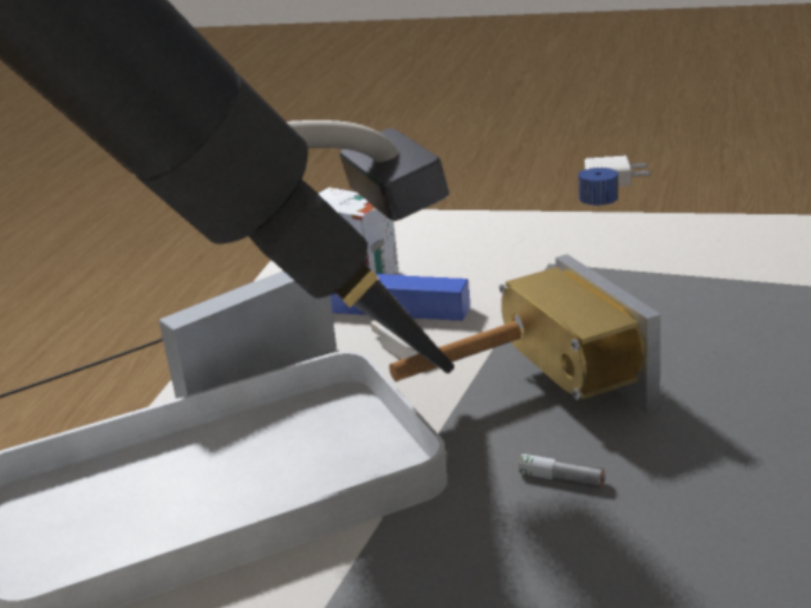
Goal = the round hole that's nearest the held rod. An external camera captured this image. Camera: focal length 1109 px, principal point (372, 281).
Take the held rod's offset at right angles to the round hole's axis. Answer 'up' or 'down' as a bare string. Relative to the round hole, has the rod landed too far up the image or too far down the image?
down

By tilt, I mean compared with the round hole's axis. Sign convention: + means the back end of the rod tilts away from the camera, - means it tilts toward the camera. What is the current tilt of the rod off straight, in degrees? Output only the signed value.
-3

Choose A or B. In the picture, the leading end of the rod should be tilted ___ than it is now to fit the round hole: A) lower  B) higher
A
